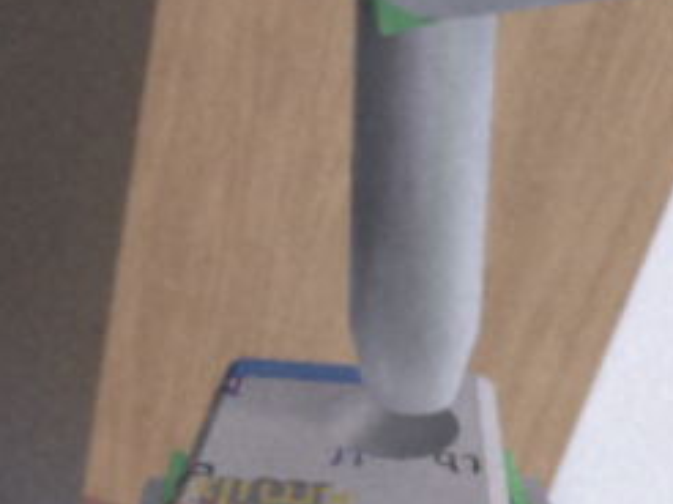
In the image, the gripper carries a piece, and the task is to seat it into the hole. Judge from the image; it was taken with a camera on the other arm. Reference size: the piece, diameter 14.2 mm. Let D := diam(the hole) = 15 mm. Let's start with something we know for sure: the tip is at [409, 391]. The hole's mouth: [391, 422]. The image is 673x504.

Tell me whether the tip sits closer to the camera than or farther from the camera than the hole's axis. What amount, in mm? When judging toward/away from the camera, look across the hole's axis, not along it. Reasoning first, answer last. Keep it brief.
Tip at [409, 391], hole at [391, 422]
Gap along the axis ≈ 3.9 mm
Pushed straight in, it lands at [408, 423]
Its miss has a component of 0.4 px closer to the camera
Scale that way ≈ 4.63 px/mm
Offset = 0.4 / 4.63 = 0.1 mm
So: Closer, 0.1 mm

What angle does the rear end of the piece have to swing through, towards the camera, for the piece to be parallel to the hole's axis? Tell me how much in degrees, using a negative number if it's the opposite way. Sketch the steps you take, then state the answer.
Tip at [409, 391]
30 mm back along its center line: [420, 124]
If it were straight, that would be at [420, 124]
The difference has a component of 0.2 px closer to the camera
At about 2.07 px/mm, that's 0.2 / 2.07 = 0.1 mm
Its rear end leans asin(0.1 / 30) = 0° that way
So: 0

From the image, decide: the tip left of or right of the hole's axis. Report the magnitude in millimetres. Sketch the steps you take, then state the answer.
Tip at [409, 391], hole at [391, 422]
Gap along the axis ≈ 3.9 mm
Pushed straight in, it lands at [408, 423]
Its miss has a component of 16.4 px right
Scale that way ≈ 9.09 px/mm
Offset = 16.4 / 9.09 = 1.8 mm
So: Right, 1.8 mm

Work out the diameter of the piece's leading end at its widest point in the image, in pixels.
90 px

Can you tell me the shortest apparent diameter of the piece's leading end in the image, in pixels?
43 px

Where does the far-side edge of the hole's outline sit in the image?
[393, 390]

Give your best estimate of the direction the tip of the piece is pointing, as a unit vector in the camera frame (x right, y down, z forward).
[-0.01, 0.98, 0.22]

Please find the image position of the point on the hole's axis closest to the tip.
[393, 390]
